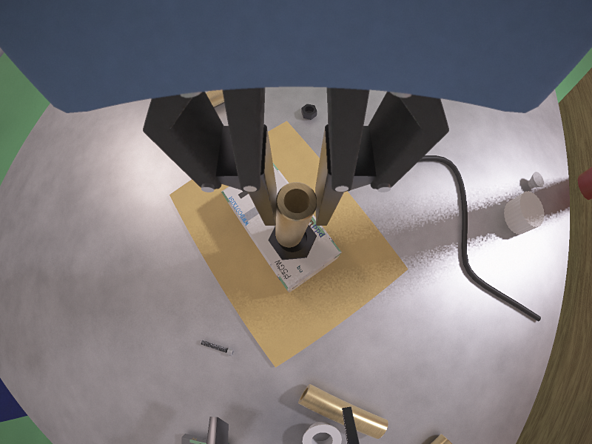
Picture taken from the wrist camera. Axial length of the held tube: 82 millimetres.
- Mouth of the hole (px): (292, 237)
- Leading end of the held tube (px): (289, 234)
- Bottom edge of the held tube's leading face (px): (288, 247)
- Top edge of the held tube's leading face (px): (289, 221)
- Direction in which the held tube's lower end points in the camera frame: [-0.07, 0.25, 0.97]
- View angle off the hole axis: 14°
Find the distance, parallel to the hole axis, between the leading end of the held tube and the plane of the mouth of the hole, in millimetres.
Hard to tell when looking along the axis: probably 0 to 24 mm. A look from the side would help.
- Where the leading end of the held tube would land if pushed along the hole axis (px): (289, 236)
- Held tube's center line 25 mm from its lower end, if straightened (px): (287, 225)
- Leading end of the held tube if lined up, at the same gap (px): (292, 235)
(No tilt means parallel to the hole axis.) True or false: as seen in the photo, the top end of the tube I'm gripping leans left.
False
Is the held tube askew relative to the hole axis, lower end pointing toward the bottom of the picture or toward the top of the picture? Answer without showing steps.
Up
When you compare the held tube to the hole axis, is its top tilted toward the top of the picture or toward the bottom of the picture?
Down
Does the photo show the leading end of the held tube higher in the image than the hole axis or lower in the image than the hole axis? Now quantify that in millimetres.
1.0 mm higher
